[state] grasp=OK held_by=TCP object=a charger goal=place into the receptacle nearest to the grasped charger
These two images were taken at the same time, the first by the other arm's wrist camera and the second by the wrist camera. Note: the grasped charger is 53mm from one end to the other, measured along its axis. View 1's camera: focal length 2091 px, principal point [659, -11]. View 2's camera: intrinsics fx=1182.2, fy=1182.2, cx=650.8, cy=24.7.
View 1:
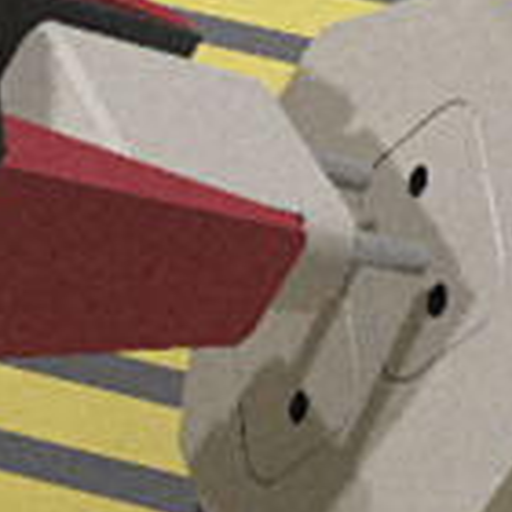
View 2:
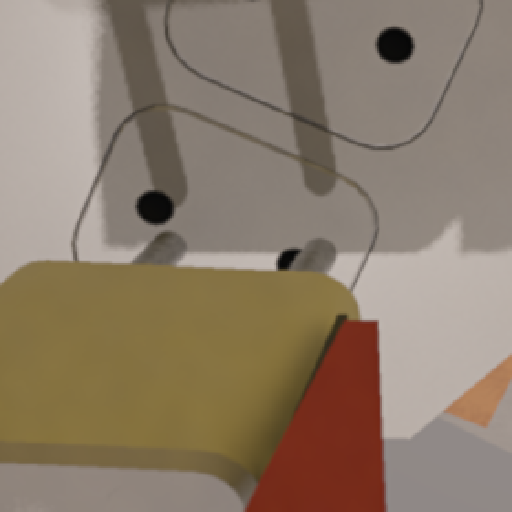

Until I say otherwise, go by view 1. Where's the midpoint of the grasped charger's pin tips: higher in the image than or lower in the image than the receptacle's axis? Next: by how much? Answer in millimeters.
1.6 mm higher

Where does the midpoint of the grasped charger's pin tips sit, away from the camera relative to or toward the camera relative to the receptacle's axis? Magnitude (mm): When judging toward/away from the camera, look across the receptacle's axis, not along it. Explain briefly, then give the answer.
View 1: leading end at [393, 219], receptacle at [427, 239]
View 2: leading end at [246, 248], receptacle at [225, 236]
Let g be the gap along the axis, d the offset away from view 1's camera, and s the offset downward in view 1
s ≈ -1.6 mm
In view 1 it looks 5.2 mm out along the axis: 0.82 g + 0.58 d = 5.2
In view 2 it looks -0.1 mm out along the axis: 0.48 g - 0.78 d - 0.4 s = -0.1
Solving: g = 4.0 mm, d = 3.4 mm
Final answer: 3.4 mm away

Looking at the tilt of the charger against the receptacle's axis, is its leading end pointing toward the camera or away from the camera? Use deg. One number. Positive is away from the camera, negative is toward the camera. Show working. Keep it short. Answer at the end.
If it were straight, the charger would be seen about 56° from end-on
It's seen about 52° from end-on
Its back end leans 56 - 52 = 4° toward the camera, so its leading end points away from the camera
Final answer: 4

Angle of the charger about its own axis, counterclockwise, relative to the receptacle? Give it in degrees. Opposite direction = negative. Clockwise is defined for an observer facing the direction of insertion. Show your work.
Across its leading end, its midline runs from [386, 231] to [401, 207]
Matched to the receptacle, that would run from [384, 226] to [403, 211]
So it's rolled about 24° counterclockwise
Final answer: 24

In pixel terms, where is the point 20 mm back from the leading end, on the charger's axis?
[277, 192]

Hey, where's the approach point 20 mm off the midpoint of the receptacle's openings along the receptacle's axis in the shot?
[306, 210]

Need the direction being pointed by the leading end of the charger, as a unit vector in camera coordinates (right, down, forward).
[0.68, 0.25, 0.69]

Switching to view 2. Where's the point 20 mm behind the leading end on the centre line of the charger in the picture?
[183, 329]

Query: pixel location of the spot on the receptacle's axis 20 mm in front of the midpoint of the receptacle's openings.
[172, 310]

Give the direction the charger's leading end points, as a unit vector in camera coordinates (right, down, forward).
[0.02, -0.26, 0.97]

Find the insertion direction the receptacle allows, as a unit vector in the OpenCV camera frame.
[-0.05, -0.24, 0.97]

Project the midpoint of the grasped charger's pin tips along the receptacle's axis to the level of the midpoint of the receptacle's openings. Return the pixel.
[254, 235]

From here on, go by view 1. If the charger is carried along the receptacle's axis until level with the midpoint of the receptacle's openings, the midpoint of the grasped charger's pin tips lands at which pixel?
[416, 224]
